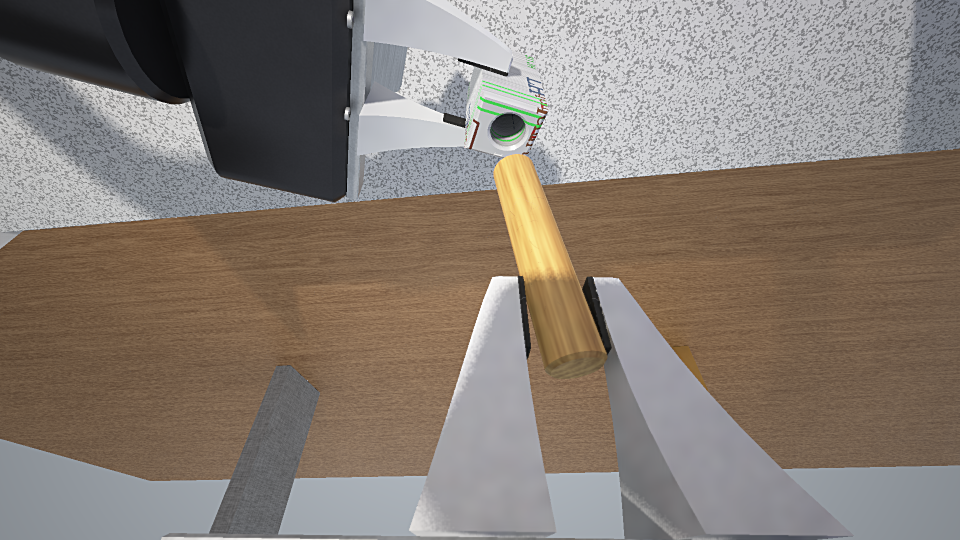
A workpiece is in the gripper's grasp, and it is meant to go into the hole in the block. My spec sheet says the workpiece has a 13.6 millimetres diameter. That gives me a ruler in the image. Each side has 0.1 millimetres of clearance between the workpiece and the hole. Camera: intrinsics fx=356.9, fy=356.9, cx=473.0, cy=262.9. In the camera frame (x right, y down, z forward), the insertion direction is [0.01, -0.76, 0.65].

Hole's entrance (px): (508, 132)
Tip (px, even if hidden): (513, 169)
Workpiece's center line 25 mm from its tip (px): (530, 223)
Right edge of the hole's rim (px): (526, 129)
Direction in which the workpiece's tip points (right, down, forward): [-0.13, -0.78, 0.61]
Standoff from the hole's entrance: 2.7 cm
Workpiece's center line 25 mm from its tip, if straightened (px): (518, 221)
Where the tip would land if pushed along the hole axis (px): (508, 128)
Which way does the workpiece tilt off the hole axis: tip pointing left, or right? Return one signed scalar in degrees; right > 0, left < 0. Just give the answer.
-8
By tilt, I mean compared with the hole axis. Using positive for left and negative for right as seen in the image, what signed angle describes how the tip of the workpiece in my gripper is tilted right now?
8°
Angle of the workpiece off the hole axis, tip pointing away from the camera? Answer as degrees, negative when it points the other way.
-4
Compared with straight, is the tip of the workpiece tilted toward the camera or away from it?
The tip is tilted 4° toward the camera.
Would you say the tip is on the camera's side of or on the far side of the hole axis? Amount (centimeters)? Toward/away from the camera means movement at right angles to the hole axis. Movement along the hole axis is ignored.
0.2 cm to the camera's side
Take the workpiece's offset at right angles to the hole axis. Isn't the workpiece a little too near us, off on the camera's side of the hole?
Yes
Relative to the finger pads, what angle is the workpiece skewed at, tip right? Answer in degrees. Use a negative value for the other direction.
-8
